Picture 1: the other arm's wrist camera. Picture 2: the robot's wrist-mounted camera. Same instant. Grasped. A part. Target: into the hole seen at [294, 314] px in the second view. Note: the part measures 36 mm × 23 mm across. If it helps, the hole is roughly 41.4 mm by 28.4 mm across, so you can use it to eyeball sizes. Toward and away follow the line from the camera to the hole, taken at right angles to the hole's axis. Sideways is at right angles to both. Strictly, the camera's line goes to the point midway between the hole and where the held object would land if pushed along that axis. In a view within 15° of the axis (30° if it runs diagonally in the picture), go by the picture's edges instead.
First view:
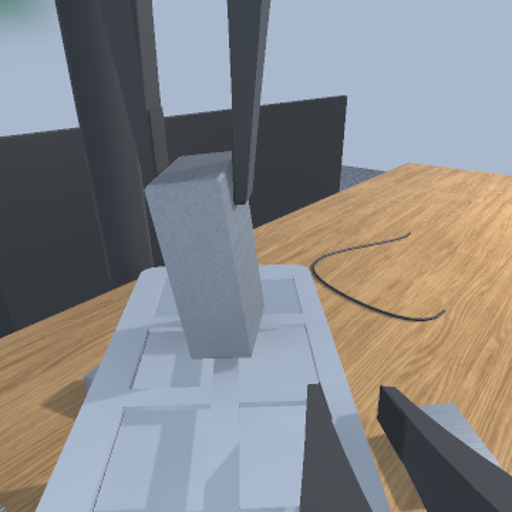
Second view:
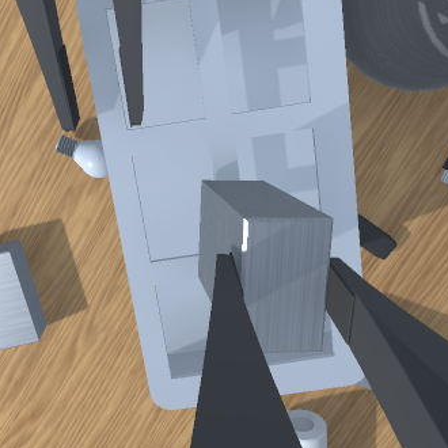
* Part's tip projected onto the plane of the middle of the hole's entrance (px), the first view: (230, 337)
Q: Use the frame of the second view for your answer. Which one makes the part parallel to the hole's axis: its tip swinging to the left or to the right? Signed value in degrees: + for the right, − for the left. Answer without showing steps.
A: 7.8
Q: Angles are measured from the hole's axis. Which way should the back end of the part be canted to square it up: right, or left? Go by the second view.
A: It should be canted left.
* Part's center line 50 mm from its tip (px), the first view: (205, 210)
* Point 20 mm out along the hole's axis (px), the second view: (305, 339)
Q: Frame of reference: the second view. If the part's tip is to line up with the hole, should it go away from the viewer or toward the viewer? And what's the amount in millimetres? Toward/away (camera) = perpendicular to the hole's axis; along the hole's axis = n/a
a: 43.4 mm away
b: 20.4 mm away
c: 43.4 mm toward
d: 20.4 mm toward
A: a
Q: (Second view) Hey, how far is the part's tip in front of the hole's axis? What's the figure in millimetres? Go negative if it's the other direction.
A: 43.4
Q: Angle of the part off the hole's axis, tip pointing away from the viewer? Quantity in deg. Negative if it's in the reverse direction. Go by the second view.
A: 0.2
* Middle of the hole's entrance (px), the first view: (188, 294)
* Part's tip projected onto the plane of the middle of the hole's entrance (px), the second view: (229, 226)
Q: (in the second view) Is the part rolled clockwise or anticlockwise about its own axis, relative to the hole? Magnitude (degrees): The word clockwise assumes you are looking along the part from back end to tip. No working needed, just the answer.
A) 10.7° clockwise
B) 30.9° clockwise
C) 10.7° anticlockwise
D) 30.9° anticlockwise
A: A
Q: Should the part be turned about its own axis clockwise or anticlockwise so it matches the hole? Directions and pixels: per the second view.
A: Anticlockwise
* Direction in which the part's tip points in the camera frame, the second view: [-0.13, -0.19, 0.97]
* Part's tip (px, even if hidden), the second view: (230, 228)
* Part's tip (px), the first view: (230, 332)
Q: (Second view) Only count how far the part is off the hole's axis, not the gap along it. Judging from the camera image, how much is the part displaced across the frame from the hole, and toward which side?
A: 10.0 mm toward the left
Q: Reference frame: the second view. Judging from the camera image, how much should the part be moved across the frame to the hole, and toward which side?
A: 10.0 mm toward the right
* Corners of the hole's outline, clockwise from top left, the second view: (251, 270), (325, 259), (334, 356), (264, 366)
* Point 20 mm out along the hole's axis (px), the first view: (185, 255)
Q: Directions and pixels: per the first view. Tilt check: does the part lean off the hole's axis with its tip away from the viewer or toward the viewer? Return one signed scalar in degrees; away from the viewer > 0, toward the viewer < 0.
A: 1.5
